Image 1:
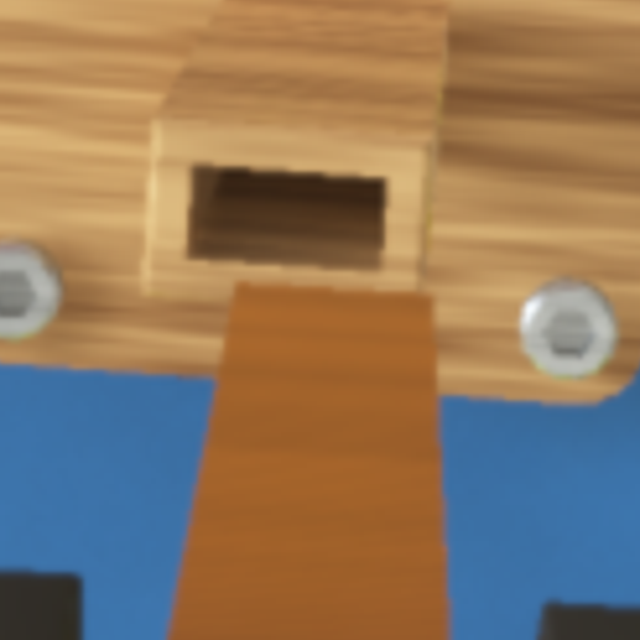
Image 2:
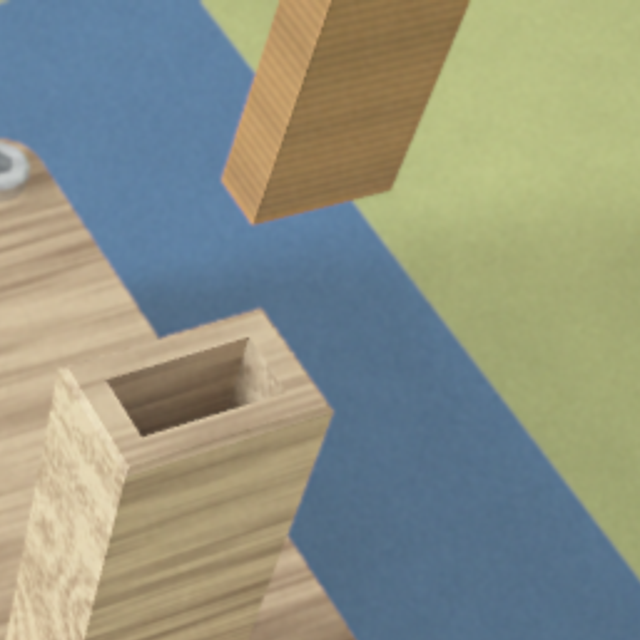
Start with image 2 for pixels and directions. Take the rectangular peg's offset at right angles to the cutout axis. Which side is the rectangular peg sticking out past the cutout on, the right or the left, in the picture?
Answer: right

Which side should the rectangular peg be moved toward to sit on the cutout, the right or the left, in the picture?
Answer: left

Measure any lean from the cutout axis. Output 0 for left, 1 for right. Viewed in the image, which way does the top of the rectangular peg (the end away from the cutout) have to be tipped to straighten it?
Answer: 0

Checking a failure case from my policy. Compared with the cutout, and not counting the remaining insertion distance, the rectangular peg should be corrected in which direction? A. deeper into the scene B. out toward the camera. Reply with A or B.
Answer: B

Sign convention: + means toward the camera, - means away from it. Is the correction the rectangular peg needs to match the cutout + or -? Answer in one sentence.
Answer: The correction is +.

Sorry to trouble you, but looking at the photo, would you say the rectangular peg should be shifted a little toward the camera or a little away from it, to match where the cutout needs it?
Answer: toward
